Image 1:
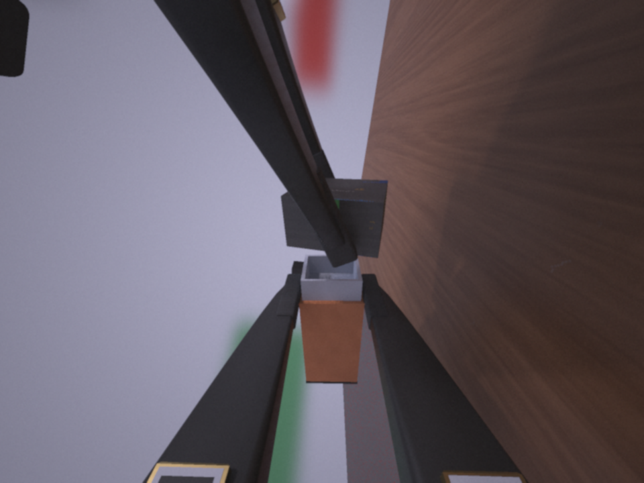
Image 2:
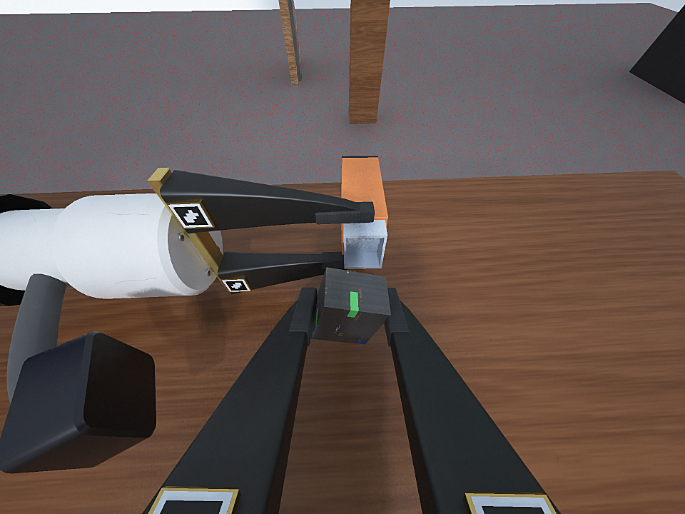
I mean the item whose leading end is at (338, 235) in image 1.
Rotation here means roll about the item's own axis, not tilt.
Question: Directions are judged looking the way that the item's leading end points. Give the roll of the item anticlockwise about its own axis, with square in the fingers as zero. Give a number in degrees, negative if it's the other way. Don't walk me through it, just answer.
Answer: -15
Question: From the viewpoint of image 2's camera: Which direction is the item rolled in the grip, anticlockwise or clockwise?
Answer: Clockwise
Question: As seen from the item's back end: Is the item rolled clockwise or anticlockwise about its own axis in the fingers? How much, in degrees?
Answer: Clockwise, 15°
